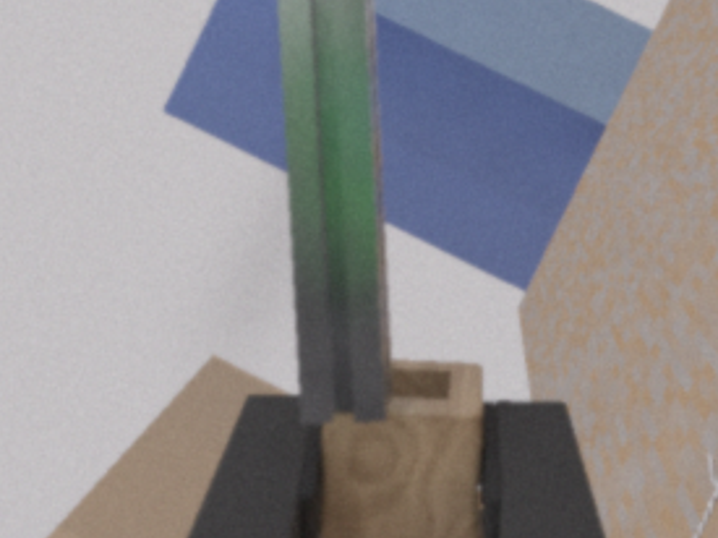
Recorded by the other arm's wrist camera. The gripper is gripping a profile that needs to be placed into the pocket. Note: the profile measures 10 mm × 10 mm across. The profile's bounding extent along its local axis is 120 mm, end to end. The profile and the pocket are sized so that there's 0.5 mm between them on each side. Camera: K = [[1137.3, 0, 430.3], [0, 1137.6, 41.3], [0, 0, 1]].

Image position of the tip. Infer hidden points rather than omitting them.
[348, 407]
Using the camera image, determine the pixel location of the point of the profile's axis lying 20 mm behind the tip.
[340, 242]
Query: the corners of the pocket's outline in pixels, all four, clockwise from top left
[370, 367], [451, 371], [448, 400], [360, 395]
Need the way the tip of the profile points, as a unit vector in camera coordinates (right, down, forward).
[0.05, 1.00, 0.04]
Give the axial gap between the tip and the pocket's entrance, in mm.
1
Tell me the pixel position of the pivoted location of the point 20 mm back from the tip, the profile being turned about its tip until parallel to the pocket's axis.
[353, 242]
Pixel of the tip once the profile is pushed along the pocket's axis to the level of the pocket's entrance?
[348, 412]
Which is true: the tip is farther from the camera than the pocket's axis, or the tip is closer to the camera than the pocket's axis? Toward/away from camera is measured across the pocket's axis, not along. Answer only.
Closer
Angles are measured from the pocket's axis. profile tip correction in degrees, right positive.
-5
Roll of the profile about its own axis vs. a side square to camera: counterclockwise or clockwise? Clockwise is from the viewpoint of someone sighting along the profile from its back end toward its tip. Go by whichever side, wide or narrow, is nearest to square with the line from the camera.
Clockwise
